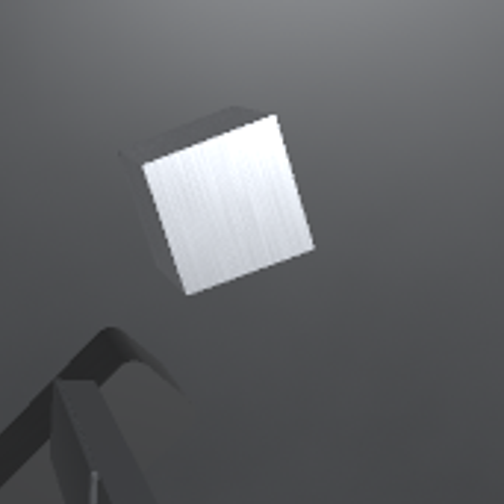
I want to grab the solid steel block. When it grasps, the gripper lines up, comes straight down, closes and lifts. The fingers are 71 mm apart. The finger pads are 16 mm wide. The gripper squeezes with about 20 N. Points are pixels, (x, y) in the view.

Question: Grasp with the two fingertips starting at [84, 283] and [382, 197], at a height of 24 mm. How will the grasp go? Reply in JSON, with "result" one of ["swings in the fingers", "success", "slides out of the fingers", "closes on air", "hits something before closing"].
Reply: {"result": "closes on air"}
